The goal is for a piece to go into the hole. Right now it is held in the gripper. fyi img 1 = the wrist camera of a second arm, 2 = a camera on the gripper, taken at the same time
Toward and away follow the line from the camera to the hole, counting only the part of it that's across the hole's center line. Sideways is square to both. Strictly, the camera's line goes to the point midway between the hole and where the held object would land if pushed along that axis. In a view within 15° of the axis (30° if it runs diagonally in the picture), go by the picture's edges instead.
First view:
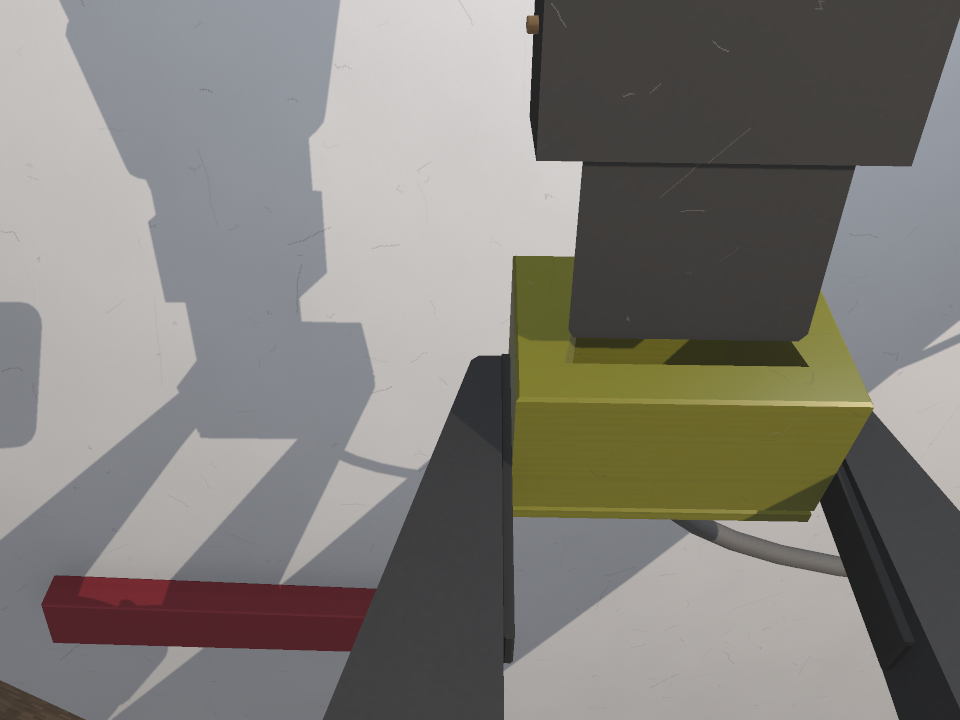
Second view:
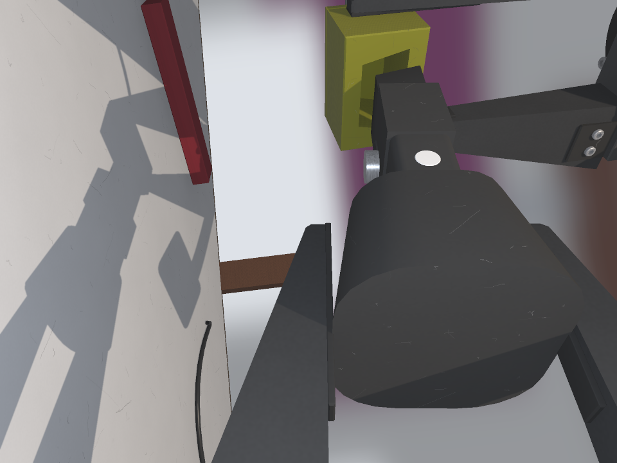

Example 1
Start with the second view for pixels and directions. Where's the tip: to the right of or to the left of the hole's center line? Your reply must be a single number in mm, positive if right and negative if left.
+1.3
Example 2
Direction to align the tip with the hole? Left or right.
left
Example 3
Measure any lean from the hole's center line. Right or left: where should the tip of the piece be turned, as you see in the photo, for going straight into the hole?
left
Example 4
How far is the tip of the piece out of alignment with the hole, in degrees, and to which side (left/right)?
11 degrees, right
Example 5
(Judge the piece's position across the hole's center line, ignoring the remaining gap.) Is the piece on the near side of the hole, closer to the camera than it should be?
No
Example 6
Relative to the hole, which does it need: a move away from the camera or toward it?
toward
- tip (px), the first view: [674, 312]
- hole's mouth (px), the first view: [676, 321]
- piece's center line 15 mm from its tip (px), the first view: [695, 186]
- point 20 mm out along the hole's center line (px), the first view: [713, 178]
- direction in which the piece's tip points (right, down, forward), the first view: [-0.01, 0.84, 0.54]
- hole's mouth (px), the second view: [382, 94]
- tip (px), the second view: [393, 103]
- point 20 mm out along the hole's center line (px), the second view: [404, 129]
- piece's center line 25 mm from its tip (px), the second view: [403, 150]
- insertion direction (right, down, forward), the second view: [-0.21, -0.69, 0.69]
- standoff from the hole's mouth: 3.7 mm
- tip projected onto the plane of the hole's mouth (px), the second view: [389, 97]
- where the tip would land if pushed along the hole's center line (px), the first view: [668, 335]
